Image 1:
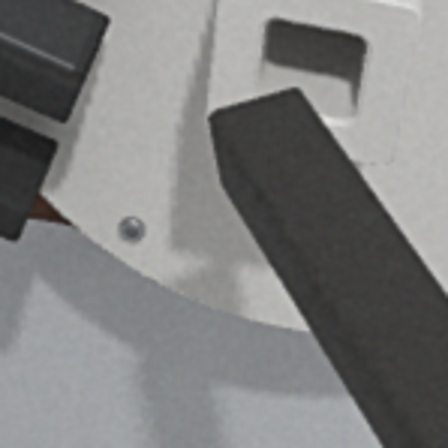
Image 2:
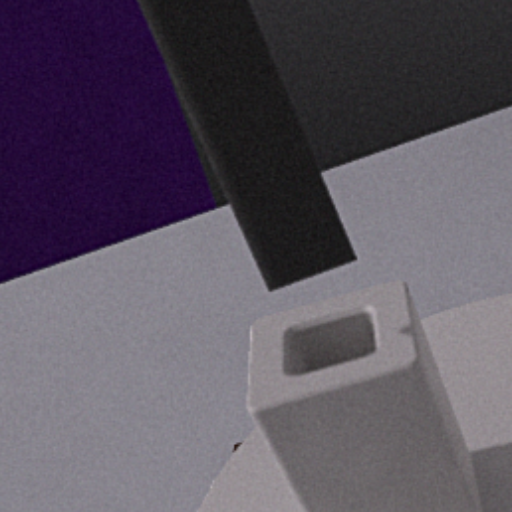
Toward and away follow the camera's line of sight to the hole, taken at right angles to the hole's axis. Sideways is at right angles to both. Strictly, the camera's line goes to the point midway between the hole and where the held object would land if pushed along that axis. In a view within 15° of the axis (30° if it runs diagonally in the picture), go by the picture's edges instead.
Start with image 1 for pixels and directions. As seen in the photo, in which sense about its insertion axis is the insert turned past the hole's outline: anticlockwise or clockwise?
anticlockwise

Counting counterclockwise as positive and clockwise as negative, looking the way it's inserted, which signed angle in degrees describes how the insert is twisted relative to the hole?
14°

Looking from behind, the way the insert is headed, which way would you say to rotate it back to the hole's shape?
Clockwise.

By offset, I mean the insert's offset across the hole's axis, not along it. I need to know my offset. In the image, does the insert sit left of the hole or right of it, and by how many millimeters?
Left of it, 4 mm

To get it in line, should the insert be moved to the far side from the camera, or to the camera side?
To the camera side, 2 mm.

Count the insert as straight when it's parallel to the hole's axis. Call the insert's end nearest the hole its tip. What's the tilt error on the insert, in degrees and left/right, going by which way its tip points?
26° left

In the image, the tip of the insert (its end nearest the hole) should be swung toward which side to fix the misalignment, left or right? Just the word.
right

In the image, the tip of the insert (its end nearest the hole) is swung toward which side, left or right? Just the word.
left
